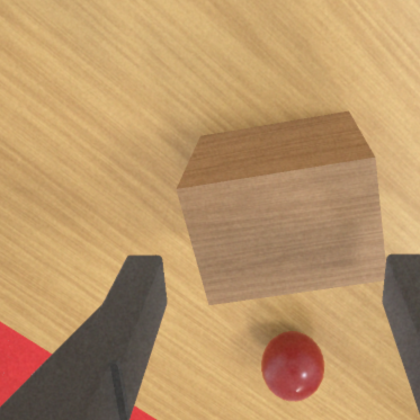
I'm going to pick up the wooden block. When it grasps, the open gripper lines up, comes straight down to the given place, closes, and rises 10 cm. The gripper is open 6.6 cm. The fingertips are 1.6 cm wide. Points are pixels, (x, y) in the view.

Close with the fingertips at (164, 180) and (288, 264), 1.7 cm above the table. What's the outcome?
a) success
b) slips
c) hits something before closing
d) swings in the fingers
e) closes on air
b
